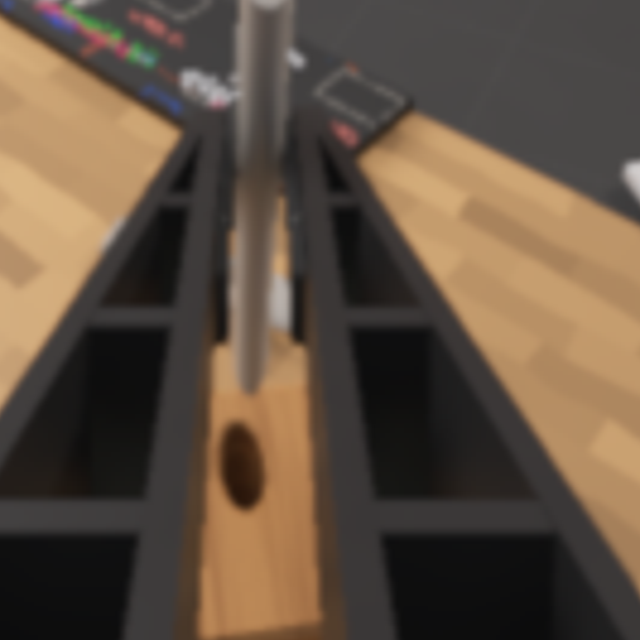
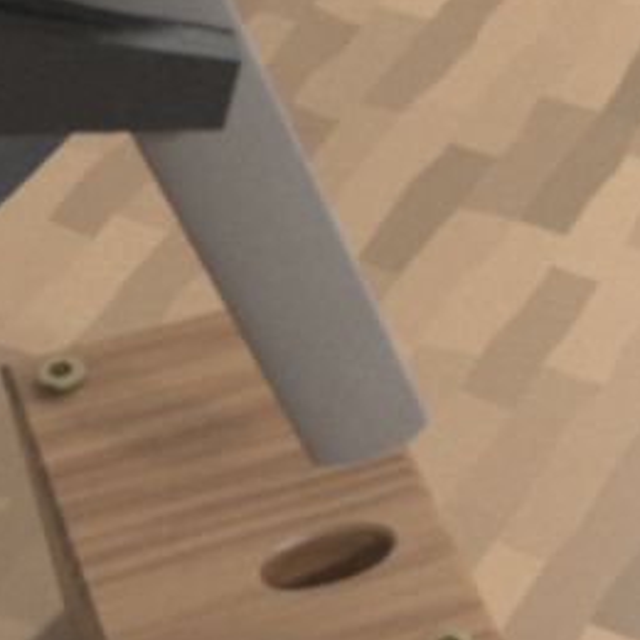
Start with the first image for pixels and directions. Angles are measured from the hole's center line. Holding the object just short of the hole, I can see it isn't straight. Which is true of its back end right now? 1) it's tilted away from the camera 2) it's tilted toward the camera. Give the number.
2
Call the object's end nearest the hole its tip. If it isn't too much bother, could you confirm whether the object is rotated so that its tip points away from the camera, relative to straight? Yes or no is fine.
Yes
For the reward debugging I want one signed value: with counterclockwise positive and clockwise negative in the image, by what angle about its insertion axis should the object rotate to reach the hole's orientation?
7.9°
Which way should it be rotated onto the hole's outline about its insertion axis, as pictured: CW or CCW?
CCW
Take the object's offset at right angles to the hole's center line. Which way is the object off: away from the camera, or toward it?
away
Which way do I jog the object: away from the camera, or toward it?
toward
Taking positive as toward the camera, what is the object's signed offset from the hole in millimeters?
-5 mm
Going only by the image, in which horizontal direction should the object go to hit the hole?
Leftward
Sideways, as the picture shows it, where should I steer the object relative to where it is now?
Further left
